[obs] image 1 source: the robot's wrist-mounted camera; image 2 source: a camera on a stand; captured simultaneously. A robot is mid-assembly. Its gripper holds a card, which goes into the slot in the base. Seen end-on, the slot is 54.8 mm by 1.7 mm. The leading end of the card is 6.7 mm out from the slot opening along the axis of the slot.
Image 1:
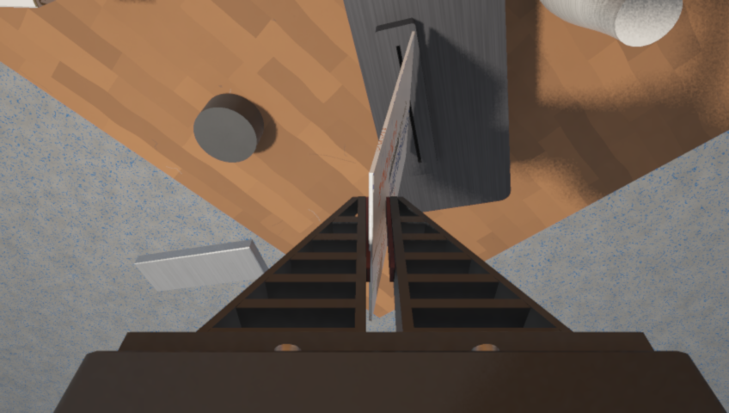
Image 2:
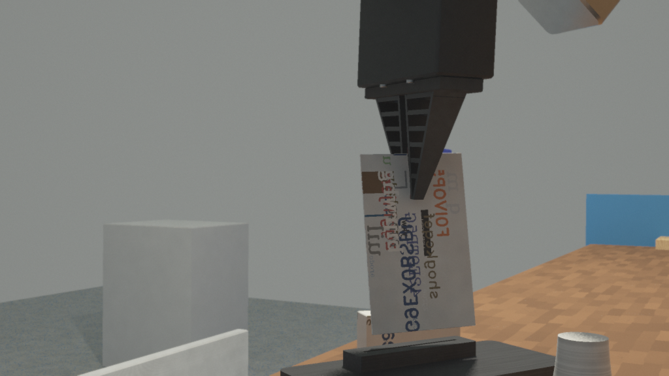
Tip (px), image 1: (408, 100)
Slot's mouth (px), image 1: (410, 109)
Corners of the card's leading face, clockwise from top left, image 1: (412, 35), (414, 35), (406, 153), (403, 153)
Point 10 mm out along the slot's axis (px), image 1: (410, 121)
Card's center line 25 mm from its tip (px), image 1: (400, 132)
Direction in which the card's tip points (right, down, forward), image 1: [0.19, -0.65, 0.74]
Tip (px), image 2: (424, 330)
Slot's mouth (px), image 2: (411, 345)
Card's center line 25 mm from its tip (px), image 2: (420, 278)
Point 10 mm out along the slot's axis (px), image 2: (411, 324)
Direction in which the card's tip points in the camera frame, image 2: [0.06, 0.99, -0.11]
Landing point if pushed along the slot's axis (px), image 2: (424, 344)
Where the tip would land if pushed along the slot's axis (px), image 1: (408, 93)
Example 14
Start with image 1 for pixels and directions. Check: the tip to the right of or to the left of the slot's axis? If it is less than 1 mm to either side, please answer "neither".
neither
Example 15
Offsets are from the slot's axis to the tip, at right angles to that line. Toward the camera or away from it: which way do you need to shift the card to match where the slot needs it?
Away
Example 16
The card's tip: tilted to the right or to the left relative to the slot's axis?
Right
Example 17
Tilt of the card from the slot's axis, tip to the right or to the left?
Right
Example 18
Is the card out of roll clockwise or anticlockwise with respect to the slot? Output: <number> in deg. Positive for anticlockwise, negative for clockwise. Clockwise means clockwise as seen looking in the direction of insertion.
-14
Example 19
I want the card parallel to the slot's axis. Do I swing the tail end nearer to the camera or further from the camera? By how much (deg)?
1° nearer
